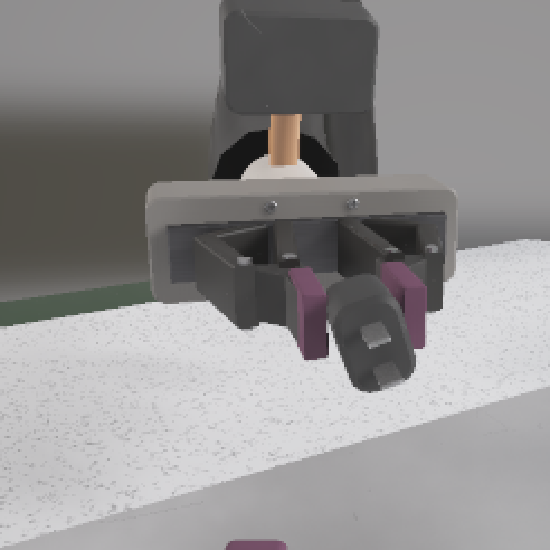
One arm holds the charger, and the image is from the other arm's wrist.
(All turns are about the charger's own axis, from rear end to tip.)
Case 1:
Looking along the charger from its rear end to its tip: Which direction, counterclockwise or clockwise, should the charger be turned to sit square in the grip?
counterclockwise

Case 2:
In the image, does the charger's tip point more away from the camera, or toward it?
toward
